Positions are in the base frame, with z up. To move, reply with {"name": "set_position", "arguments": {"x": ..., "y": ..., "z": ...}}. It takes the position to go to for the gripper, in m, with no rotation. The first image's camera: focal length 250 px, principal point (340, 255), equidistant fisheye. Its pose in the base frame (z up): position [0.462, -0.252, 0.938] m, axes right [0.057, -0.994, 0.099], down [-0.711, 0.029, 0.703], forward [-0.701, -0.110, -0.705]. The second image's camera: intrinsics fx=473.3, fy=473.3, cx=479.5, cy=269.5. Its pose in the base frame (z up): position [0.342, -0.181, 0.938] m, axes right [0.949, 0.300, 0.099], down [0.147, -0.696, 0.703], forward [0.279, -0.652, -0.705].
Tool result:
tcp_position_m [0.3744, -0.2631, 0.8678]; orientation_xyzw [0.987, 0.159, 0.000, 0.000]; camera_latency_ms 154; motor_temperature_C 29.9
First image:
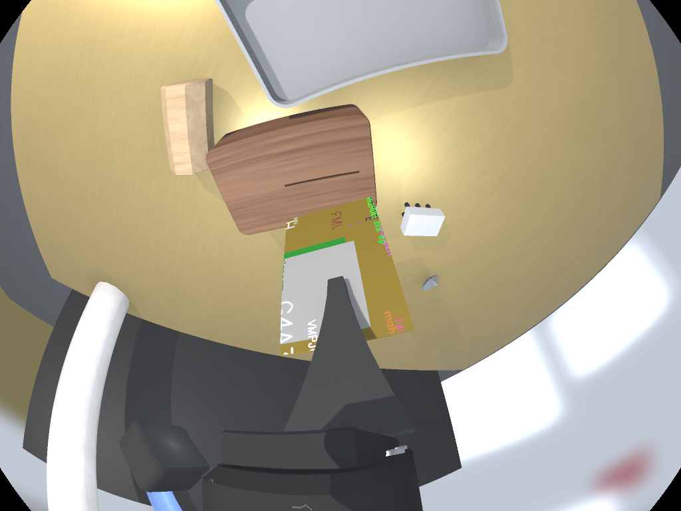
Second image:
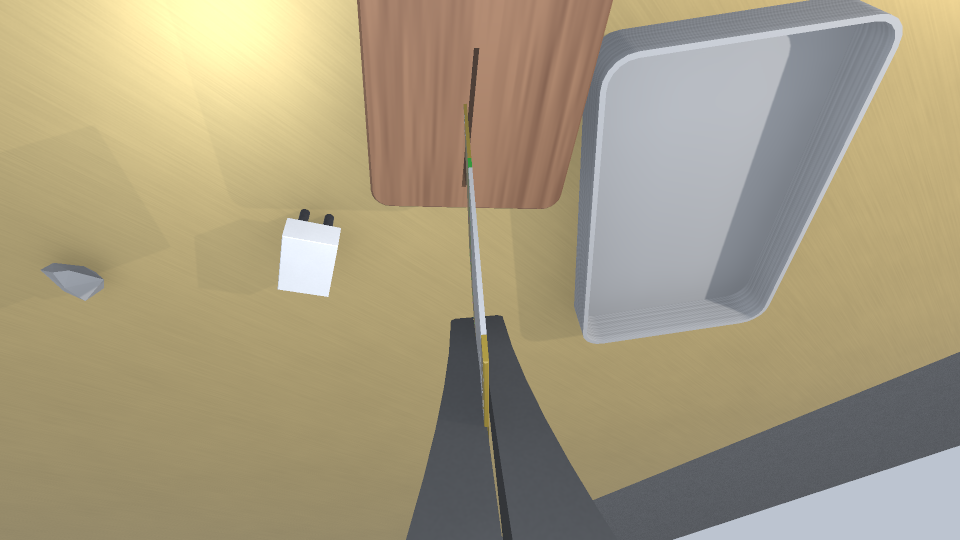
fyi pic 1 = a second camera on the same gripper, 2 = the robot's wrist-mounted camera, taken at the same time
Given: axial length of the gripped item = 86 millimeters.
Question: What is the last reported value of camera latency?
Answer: 154 ms
